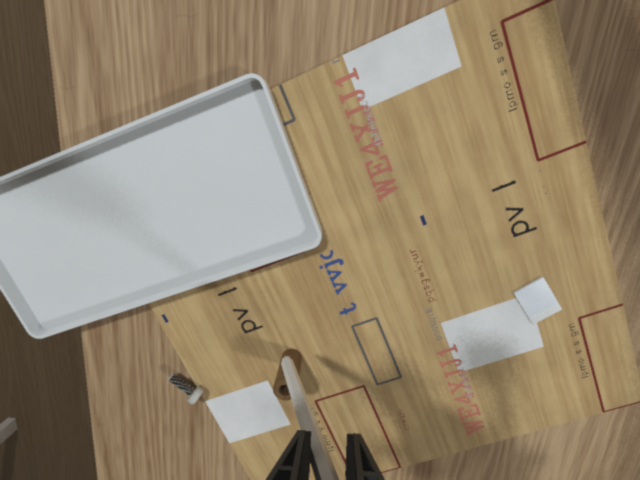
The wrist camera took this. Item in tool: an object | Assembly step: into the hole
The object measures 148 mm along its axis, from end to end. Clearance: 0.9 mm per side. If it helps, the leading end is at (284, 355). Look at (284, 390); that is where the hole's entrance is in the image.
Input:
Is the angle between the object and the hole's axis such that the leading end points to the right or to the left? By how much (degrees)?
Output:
Left, 12°
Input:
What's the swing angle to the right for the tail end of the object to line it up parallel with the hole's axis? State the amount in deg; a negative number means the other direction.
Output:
-12
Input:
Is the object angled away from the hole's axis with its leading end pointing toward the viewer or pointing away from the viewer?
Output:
Away
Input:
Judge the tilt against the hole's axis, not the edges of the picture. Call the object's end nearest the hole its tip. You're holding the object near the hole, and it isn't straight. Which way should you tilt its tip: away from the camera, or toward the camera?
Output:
toward
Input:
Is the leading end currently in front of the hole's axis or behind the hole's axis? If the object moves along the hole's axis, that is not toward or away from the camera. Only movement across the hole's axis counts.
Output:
In front
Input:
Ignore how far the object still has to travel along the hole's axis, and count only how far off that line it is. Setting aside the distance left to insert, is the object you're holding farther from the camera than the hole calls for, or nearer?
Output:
Nearer
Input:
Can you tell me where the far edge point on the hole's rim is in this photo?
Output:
(283, 395)
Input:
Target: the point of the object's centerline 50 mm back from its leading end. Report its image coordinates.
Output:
(295, 386)
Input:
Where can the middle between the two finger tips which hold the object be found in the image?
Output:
(328, 452)
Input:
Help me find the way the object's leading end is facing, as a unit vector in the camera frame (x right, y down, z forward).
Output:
[-0.21, -0.02, 0.98]
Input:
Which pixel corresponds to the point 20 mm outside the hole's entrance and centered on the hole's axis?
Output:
(280, 409)
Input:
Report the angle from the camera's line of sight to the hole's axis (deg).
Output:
39°
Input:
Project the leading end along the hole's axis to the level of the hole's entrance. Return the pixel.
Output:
(286, 349)
